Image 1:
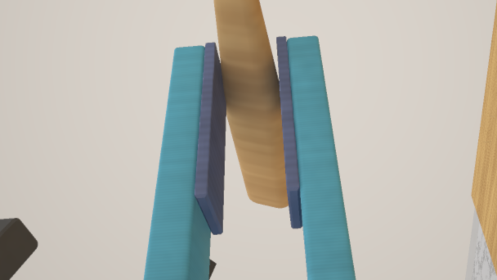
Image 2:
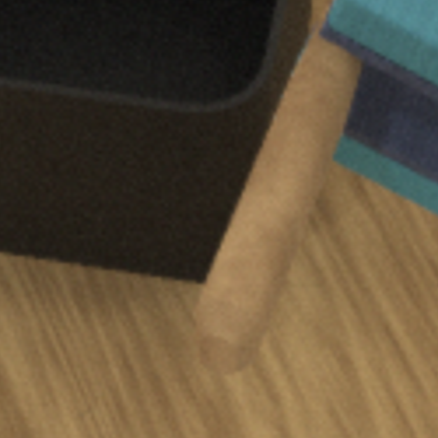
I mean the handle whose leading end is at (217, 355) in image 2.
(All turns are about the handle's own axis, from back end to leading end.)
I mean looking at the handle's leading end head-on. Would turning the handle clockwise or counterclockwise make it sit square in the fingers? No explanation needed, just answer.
clockwise

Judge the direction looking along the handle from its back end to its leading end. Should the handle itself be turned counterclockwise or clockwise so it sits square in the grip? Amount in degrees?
18° counterclockwise

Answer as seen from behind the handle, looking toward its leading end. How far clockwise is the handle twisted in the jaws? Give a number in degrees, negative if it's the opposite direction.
18
